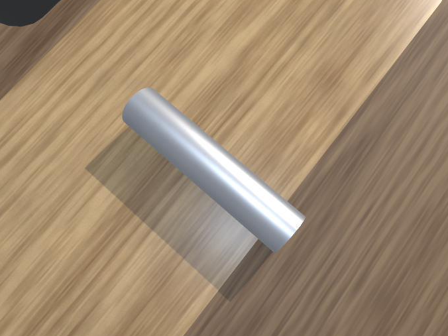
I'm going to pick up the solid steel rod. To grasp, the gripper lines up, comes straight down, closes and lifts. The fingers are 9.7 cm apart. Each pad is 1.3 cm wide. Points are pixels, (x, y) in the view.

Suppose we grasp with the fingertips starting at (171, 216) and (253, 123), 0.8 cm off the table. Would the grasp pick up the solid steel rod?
Yes.
